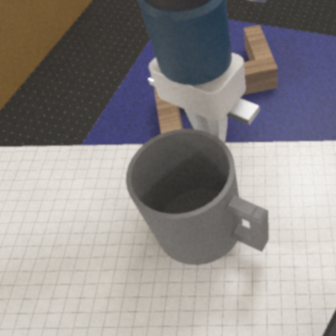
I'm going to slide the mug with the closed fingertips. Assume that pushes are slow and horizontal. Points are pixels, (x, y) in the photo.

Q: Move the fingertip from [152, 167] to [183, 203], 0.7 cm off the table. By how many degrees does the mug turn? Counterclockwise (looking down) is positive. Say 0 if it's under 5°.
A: 0
